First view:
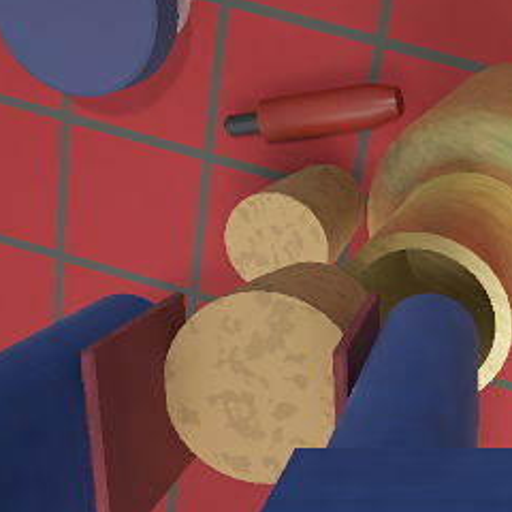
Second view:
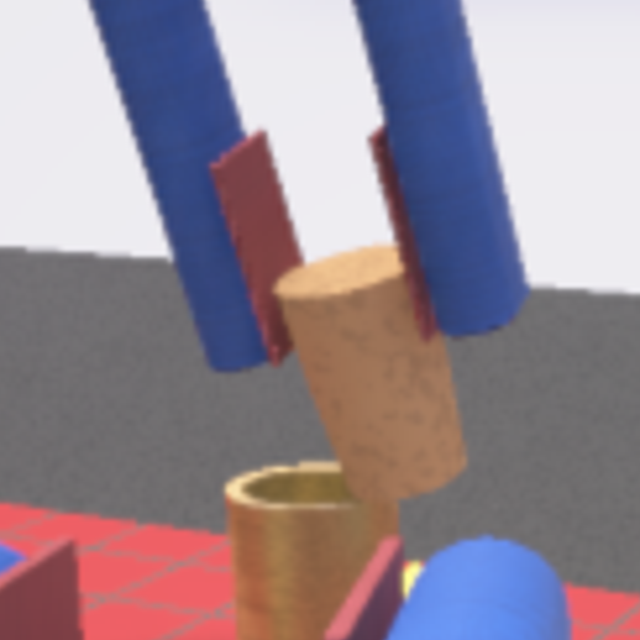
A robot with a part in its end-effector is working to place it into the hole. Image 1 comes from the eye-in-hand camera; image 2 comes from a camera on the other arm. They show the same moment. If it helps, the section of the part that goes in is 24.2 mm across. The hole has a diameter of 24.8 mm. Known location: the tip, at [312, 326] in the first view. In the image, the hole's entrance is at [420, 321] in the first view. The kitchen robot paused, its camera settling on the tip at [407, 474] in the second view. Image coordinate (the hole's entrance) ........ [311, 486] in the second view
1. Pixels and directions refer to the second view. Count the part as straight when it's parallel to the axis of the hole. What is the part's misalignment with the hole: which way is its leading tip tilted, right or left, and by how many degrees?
Right, 13 degrees
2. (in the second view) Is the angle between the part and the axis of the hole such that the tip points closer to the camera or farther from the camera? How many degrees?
6 degrees farther
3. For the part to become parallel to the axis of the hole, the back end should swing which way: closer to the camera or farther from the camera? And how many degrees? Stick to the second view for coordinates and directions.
6 degrees farther
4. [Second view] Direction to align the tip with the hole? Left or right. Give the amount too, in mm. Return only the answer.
17 mm left
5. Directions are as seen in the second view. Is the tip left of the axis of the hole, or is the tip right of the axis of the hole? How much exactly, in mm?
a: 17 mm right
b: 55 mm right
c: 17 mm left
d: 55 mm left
a
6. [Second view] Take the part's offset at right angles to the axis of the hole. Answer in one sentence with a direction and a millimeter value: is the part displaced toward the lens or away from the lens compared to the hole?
It is displaced 5 mm toward the lens.
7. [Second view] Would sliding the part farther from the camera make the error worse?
No
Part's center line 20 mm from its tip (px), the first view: [289, 356]
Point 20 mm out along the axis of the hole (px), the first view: [387, 372]
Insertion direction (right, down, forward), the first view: [0.18, -0.41, 0.90]
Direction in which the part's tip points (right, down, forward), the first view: [0.00, -0.25, 0.97]
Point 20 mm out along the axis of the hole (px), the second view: [305, 375]
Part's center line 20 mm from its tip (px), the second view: [377, 368]
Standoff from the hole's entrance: 3 mm
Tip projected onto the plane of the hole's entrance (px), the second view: [408, 489]
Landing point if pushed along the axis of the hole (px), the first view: [317, 320]
